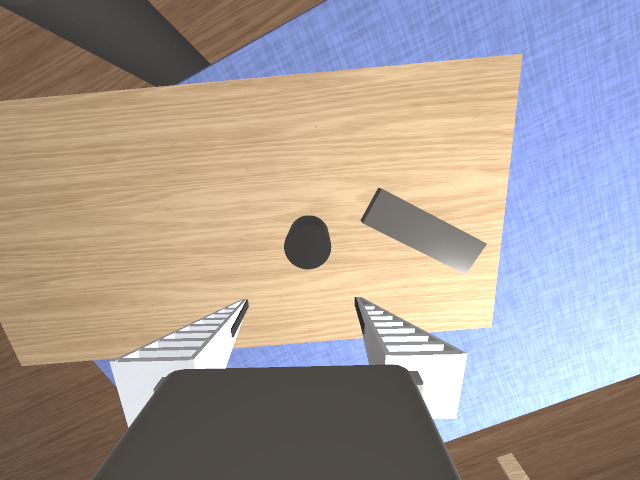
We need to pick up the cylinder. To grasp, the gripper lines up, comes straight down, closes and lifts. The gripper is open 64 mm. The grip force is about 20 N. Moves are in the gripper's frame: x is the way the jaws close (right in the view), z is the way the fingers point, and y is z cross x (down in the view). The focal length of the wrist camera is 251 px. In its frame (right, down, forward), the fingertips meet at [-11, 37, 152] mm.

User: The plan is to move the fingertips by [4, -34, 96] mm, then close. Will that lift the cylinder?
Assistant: No.

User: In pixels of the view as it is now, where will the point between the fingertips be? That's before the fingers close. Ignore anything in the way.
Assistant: [310, 217]

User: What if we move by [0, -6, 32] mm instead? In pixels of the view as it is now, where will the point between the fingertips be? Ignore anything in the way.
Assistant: [303, 271]

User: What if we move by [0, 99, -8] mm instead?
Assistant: [305, 438]

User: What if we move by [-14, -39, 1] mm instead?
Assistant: [275, 239]

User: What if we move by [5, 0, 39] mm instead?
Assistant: [310, 275]

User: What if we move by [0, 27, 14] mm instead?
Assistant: [304, 327]

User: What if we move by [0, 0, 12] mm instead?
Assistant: [302, 292]

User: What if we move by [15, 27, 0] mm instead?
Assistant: [326, 339]

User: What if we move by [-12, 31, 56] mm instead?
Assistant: [292, 301]
